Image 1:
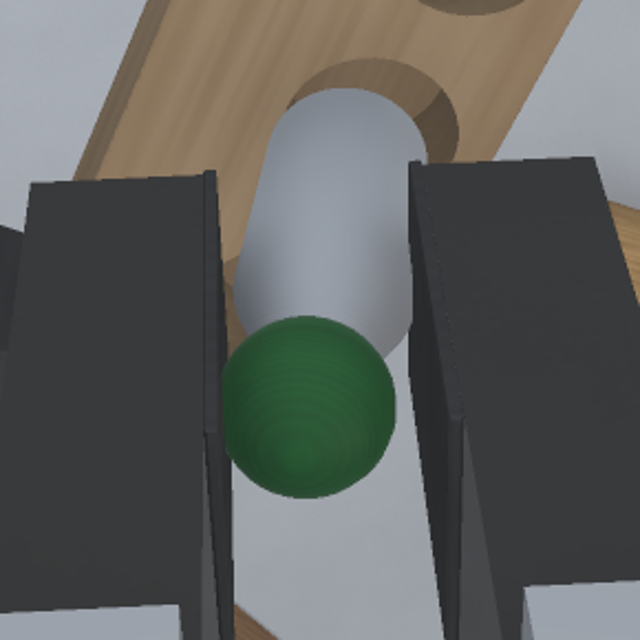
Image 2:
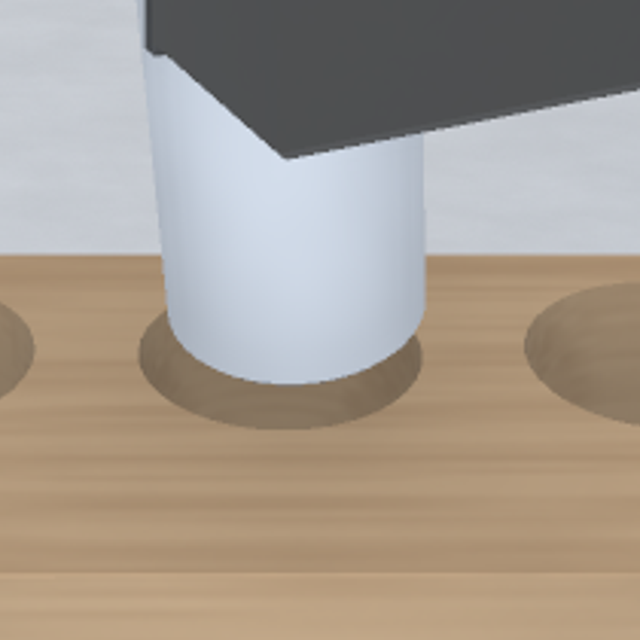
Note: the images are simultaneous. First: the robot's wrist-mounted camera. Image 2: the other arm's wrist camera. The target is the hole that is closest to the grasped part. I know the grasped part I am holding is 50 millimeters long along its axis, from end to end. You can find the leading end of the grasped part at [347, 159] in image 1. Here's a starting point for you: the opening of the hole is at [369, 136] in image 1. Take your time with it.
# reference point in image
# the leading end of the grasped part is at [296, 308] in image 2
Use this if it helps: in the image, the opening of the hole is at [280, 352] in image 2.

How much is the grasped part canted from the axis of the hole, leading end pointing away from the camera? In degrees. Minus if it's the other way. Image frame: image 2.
8
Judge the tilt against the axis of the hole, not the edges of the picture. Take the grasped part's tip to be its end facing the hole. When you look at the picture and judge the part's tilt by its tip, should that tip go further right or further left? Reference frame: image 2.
The tip should go further left.
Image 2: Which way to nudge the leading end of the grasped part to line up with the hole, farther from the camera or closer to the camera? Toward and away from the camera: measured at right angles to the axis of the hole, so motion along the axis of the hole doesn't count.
Farther
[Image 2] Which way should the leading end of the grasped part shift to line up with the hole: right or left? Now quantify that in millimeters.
1 mm left
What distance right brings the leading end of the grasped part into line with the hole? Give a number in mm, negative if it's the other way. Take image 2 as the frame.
-1
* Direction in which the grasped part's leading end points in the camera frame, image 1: [0.09, -0.47, 0.88]
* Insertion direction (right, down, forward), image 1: [0.00, -0.57, 0.82]
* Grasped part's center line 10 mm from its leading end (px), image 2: [288, 166]
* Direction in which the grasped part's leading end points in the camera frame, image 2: [0.05, 0.72, 0.69]
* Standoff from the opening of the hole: 4 mm
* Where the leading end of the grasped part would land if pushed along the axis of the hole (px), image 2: [295, 370]
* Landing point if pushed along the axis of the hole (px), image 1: [346, 136]
